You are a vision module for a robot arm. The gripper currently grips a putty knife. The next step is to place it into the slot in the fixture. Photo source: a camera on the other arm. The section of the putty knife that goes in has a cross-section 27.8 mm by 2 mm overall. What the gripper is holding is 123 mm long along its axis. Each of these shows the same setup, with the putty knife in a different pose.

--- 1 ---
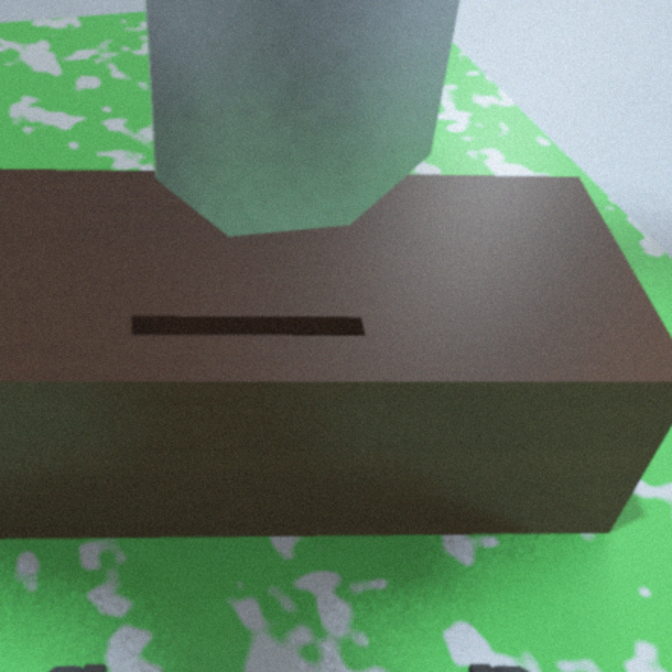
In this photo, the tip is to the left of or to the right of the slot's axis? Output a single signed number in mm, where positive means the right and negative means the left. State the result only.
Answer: +3
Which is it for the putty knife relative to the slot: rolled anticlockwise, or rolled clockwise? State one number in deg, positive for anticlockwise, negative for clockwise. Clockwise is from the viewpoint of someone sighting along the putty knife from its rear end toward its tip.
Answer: +5
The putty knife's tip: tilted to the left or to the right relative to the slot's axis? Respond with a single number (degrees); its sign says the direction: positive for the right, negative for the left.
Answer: +3
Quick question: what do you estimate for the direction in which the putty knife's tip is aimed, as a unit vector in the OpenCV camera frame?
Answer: [0.02, 0.65, 0.76]

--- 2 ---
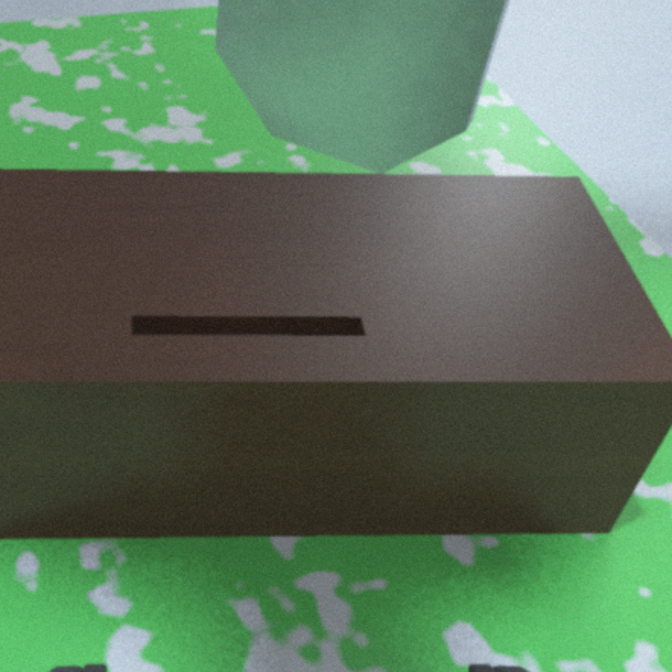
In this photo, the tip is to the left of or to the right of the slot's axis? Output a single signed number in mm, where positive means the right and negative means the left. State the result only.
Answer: +6
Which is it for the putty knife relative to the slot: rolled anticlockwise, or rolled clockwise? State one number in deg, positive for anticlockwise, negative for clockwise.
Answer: -31
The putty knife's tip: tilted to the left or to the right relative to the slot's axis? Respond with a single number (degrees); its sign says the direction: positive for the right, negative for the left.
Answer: -1
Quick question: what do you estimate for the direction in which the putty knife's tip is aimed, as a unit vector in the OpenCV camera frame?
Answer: [-0.05, 0.63, 0.78]
